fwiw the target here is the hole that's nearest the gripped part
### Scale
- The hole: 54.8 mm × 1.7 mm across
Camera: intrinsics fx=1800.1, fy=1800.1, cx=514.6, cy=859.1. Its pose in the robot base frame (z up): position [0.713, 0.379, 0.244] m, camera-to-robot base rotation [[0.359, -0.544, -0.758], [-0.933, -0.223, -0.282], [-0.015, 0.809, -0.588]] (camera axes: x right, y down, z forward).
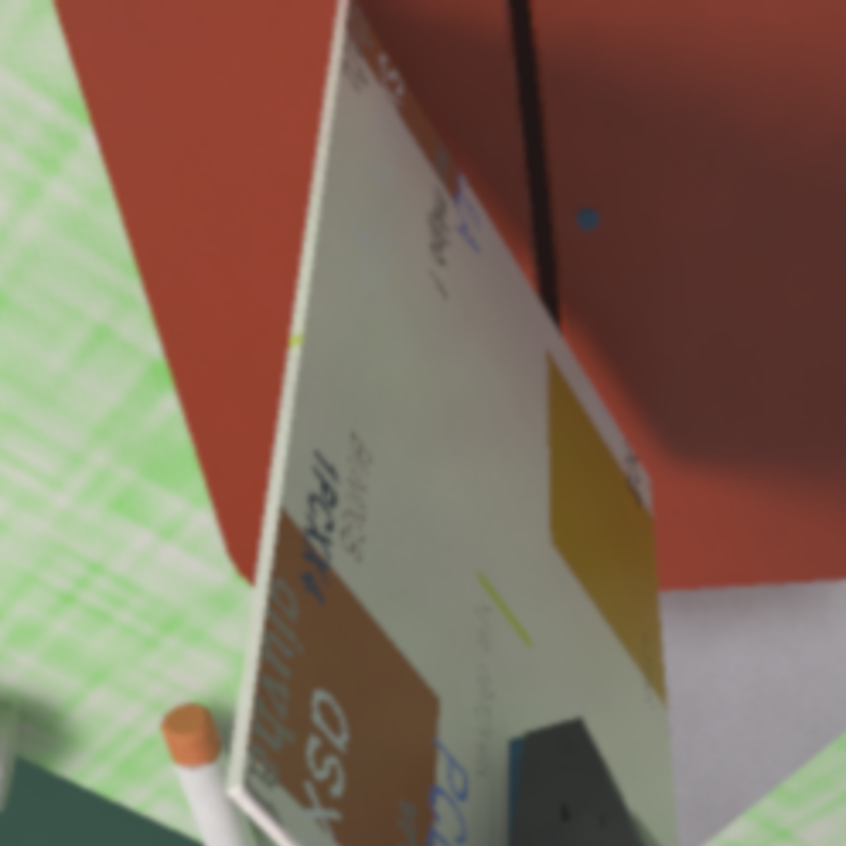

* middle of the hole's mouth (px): (541, 221)
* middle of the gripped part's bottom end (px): (511, 263)
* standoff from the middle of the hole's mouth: 0.2 cm
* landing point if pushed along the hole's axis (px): (512, 251)
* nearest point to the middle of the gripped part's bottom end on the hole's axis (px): (541, 234)
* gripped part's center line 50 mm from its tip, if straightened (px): (500, 686)

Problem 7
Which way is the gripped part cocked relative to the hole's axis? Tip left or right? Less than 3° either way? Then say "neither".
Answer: neither

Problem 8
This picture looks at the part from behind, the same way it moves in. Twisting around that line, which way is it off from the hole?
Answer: Counterclockwise.

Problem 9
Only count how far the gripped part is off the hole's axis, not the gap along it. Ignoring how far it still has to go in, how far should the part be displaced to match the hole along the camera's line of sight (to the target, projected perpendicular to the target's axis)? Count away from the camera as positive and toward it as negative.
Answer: -3 mm

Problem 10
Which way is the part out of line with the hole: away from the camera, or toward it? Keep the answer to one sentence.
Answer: It is out of line away from the camera.

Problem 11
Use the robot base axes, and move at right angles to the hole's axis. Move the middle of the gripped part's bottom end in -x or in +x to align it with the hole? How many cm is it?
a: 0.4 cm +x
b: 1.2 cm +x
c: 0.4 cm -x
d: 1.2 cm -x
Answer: a

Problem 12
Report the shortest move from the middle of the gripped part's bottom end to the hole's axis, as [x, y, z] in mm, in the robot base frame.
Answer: [3.8, -1.3, 0.0]

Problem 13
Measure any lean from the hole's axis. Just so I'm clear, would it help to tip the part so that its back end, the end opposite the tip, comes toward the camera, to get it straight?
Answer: No

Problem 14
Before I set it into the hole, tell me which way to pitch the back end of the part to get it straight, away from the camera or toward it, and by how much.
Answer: Away from the camera by 5°

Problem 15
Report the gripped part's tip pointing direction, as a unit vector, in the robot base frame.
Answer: [-0.08, -0.02, -1.00]
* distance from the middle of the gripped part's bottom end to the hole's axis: 0.4 cm
